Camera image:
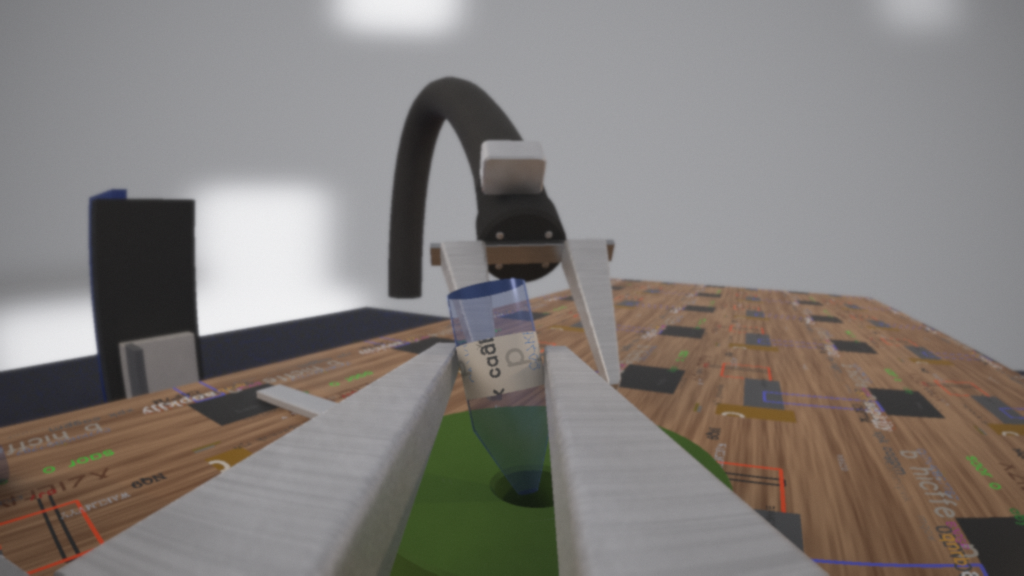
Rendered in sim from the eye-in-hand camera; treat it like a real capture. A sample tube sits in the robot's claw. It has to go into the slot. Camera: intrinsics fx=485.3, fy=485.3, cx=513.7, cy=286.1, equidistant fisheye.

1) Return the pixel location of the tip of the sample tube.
[527, 491]
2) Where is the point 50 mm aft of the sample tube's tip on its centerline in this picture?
[494, 332]
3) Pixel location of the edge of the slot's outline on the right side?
[574, 485]
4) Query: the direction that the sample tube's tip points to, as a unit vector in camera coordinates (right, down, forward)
[0.20, 0.96, -0.17]
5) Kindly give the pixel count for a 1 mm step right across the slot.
3.2
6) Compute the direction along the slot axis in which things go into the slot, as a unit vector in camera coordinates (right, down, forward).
[-0.02, 0.99, 0.11]
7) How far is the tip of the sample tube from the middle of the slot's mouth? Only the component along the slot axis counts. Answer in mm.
1.3 mm
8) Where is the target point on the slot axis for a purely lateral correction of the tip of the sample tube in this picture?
[534, 481]
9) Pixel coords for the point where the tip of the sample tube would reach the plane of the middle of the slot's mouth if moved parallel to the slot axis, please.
[527, 495]
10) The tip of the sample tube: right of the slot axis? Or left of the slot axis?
Left
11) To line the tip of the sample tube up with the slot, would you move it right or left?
Right
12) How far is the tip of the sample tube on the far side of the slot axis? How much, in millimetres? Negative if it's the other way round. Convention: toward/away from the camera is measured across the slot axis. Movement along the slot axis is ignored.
-6.8
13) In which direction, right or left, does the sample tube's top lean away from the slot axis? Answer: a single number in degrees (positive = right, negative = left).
-13.8
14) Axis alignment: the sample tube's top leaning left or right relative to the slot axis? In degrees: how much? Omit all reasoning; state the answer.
Left, 13.8°
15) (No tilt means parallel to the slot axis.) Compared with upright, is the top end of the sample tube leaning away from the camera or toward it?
away
